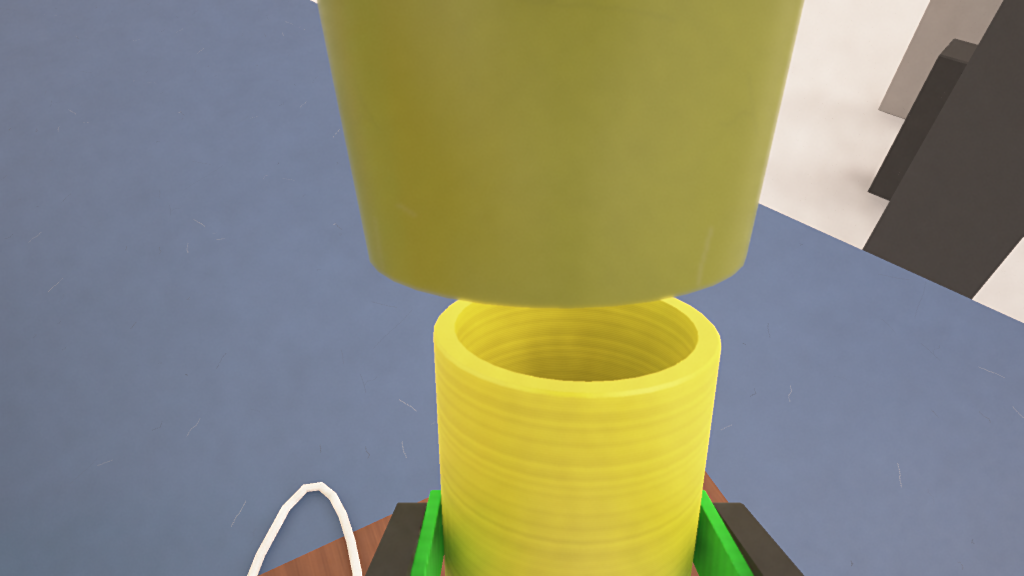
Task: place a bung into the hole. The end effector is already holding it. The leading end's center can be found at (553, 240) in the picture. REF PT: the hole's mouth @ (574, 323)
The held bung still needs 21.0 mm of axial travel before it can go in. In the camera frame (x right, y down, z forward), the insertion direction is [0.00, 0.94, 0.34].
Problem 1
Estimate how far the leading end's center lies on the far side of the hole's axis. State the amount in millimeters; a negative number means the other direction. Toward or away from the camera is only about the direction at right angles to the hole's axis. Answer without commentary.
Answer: -31.9
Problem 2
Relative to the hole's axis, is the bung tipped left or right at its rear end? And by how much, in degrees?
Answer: 1 degree left
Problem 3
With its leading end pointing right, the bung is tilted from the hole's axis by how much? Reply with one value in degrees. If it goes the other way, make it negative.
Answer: 1
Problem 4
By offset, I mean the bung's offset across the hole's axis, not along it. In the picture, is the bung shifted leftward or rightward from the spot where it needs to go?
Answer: It's shifted leftward.
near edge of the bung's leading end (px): (545, 307)
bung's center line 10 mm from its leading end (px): (554, 111)
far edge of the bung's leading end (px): (558, 202)
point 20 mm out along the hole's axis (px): (579, 182)
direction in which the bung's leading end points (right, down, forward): [0.02, 0.94, 0.34]
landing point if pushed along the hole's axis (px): (548, 458)
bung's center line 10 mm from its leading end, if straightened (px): (556, 111)
